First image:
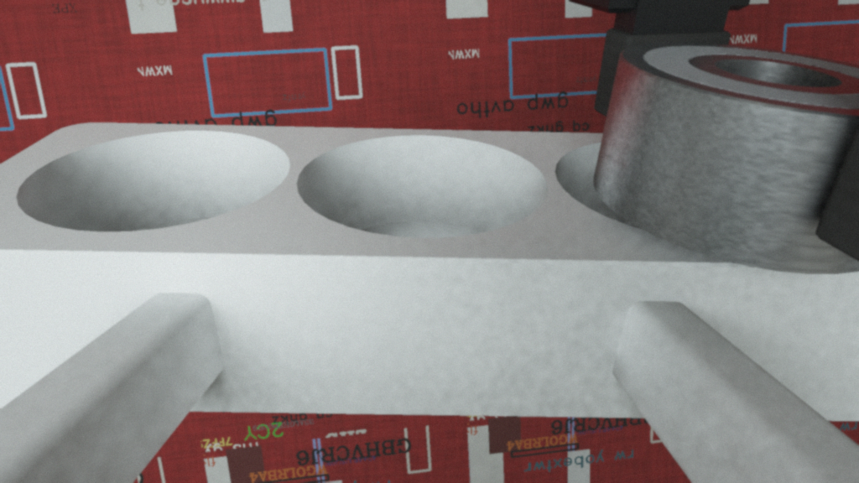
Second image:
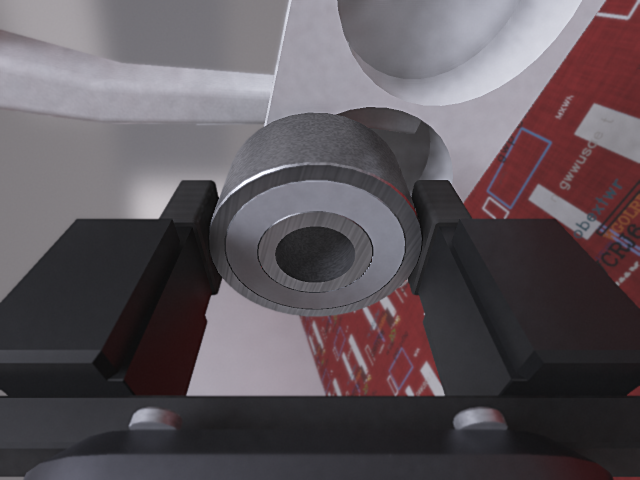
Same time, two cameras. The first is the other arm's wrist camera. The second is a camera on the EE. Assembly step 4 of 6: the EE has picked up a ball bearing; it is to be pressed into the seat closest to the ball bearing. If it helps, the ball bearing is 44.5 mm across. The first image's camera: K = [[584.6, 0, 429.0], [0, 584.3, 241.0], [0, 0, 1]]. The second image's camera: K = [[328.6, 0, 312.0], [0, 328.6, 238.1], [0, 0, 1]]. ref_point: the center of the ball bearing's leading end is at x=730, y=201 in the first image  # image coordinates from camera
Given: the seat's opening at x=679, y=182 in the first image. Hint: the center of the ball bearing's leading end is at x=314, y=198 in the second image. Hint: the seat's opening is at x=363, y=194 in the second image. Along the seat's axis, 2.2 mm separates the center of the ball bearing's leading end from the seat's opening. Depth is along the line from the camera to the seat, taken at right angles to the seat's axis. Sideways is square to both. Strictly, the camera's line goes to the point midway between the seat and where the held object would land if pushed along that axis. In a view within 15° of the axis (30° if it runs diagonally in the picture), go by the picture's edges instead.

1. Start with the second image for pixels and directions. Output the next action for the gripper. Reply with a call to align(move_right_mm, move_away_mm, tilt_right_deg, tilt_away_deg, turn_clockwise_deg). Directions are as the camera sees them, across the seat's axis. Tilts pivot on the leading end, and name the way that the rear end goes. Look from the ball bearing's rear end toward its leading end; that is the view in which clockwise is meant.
align(12.7, 2.3, 0, -2, 0)
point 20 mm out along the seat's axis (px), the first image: x=707, y=73
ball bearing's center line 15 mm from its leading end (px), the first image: x=761, y=112
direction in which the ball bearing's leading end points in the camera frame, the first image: [-0.06, 0.87, 0.49]
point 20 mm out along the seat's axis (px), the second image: x=374, y=244
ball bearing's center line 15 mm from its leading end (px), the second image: x=315, y=237
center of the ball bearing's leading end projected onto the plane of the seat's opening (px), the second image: x=314, y=193
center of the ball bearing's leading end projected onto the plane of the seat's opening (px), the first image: x=727, y=213
